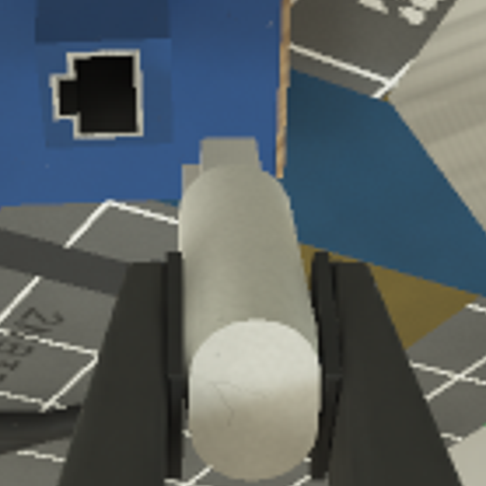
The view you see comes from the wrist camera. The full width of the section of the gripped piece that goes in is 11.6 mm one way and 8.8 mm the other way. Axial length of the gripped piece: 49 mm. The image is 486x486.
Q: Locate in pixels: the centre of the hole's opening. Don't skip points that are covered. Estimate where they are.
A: [106, 95]
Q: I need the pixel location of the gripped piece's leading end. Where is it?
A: [227, 182]
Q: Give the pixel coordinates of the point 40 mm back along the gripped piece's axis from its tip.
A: [247, 349]
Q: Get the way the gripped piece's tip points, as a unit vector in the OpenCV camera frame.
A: [-0.01, -0.38, 0.92]
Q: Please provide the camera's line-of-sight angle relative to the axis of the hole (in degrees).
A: 39.7 degrees
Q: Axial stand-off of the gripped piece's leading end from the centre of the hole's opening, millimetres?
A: 8.7 mm
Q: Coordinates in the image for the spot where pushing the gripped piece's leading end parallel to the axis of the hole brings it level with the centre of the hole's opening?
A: [222, 135]
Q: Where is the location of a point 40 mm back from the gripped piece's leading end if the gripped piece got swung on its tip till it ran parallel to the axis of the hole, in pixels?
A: [254, 452]
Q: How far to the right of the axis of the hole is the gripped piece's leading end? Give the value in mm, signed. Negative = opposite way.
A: +14.3
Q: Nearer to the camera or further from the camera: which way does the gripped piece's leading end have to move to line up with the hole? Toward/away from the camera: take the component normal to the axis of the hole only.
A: Nearer
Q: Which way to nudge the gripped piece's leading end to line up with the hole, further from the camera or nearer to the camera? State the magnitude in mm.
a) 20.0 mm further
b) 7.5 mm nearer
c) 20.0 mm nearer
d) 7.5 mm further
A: b
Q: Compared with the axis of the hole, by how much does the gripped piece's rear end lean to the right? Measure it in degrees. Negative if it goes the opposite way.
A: -0.6
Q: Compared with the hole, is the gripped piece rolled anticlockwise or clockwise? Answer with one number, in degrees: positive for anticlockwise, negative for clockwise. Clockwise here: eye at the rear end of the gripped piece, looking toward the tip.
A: -1.4
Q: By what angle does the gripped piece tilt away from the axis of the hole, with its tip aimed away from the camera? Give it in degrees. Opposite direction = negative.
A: +19.6
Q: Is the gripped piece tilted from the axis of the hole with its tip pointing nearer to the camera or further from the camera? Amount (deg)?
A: Further, 19.6 degrees
